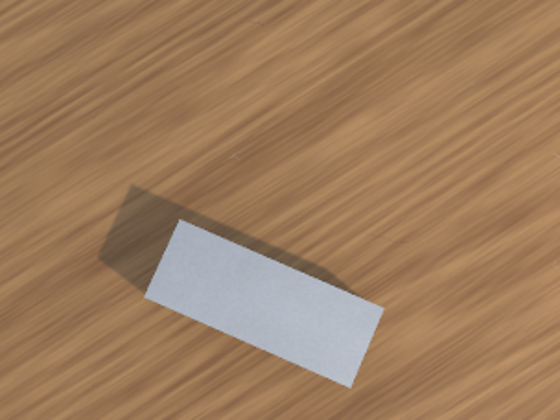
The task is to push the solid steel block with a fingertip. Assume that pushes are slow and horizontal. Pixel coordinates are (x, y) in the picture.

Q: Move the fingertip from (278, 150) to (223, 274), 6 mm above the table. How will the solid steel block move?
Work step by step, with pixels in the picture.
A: In the picture, it goes mostly down.
The center of mass is at (265, 304).
The push's line passes left of the center of mass.
Pushing down, left of the center of mass, turns it counterclockwise.
Answer: It slides, and turns counterclockwise by about 15° (seen from above).
